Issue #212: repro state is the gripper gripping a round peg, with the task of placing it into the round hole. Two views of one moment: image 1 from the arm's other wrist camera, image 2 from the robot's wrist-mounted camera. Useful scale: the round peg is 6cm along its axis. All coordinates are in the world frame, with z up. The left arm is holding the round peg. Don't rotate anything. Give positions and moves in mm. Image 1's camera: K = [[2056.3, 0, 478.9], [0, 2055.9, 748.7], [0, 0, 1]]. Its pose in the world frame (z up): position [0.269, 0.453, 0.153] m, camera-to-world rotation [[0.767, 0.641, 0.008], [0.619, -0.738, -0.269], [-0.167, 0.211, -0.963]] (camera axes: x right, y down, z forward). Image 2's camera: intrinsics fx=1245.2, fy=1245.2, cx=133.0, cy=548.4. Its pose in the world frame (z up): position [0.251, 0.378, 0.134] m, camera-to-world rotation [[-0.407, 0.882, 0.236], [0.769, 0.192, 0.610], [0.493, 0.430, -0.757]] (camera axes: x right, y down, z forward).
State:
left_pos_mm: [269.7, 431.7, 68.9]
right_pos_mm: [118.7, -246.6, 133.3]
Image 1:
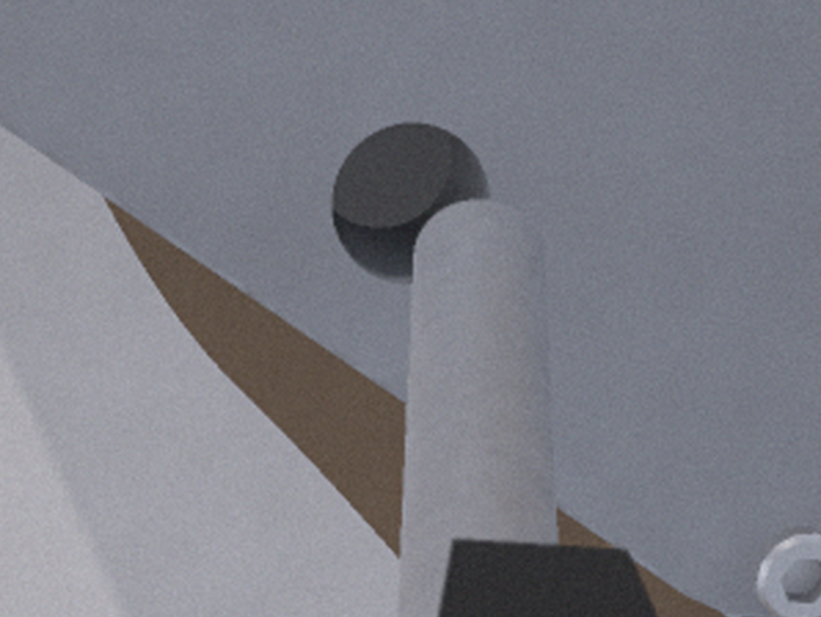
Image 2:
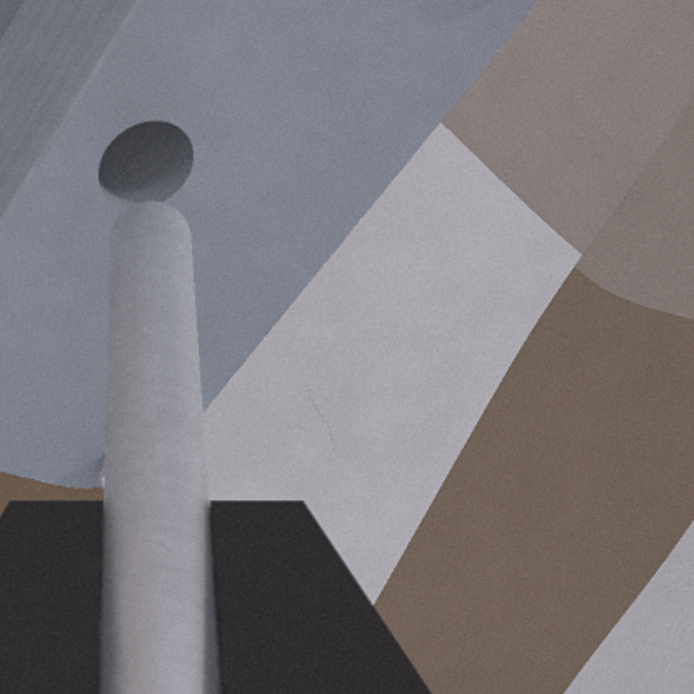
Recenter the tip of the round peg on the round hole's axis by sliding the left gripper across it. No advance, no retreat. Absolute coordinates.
[266.6, 431.0, 70.2]
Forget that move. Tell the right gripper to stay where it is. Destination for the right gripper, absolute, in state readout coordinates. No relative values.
[118.7, -246.6, 133.3]
